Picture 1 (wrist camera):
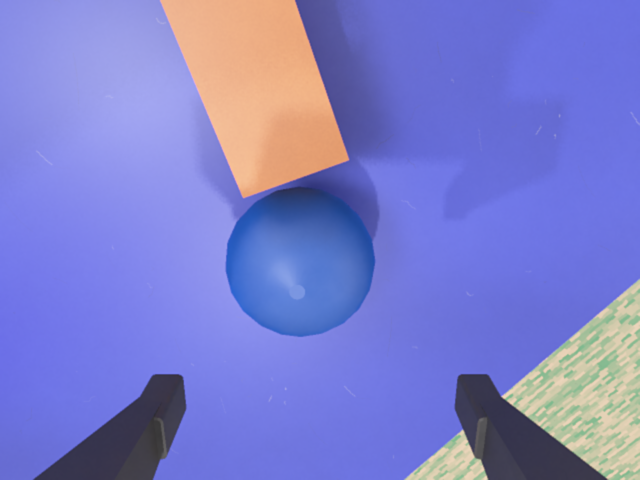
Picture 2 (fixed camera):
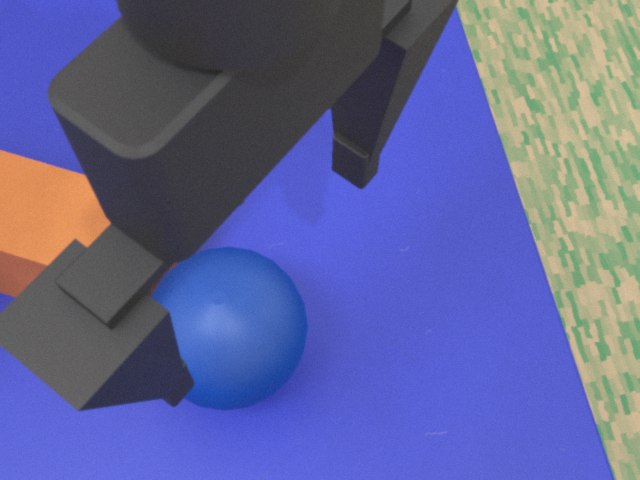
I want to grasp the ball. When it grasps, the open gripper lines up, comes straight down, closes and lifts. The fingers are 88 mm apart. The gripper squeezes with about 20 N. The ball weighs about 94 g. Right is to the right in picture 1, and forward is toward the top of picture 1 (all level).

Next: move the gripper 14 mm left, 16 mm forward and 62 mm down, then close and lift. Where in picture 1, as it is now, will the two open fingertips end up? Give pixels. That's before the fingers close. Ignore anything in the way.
(187, 276) and (388, 276)

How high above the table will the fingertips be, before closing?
42 mm

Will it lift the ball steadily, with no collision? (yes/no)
yes
